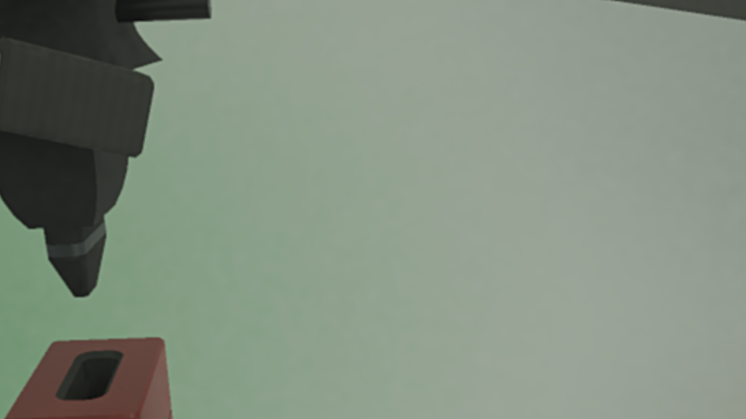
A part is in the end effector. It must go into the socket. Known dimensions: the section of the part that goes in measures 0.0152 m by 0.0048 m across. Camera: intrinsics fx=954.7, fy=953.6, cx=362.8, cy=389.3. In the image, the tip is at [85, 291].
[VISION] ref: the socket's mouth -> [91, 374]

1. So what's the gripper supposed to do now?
Swing the part's tail end 3 degrees nearer to the camera, pivoting on its tip. Shift the part 0.8 mm to the left and 3.0 mm nearer to the camera. Then slide it straight in.

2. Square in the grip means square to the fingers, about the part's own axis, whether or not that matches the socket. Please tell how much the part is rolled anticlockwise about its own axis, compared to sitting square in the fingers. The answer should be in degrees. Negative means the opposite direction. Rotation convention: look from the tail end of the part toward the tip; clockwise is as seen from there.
-23

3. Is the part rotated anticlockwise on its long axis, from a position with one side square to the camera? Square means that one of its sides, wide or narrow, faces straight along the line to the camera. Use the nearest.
no
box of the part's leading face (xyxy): [74, 284, 96, 297]
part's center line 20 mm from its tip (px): [62, 137]
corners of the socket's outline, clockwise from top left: [83, 353], [119, 351], [99, 397], [59, 398]
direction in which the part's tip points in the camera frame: [0.04, 0.93, 0.37]
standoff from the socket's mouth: 10.7 mm
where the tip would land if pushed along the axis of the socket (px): [95, 365]
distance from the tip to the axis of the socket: 3.1 mm
